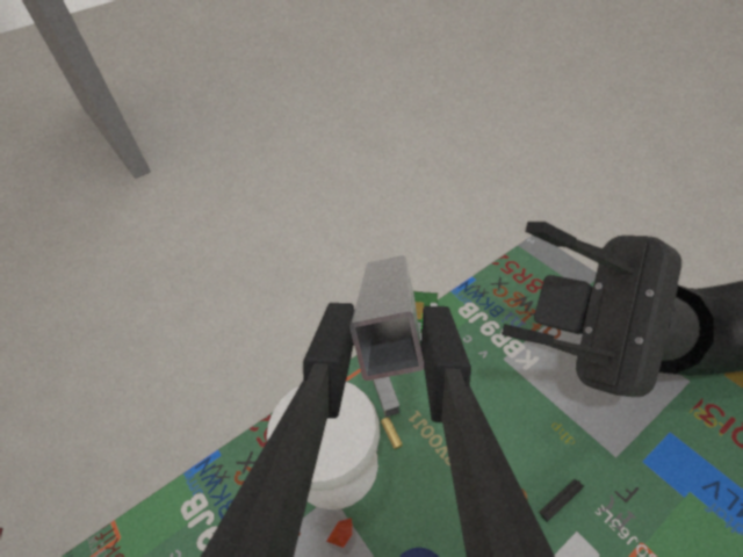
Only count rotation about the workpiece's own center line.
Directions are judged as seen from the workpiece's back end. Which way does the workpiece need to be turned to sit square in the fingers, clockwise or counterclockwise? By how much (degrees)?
clockwise, 14 deg
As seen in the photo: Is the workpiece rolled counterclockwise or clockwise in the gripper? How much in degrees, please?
counterclockwise, 14 deg
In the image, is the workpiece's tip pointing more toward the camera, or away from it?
away
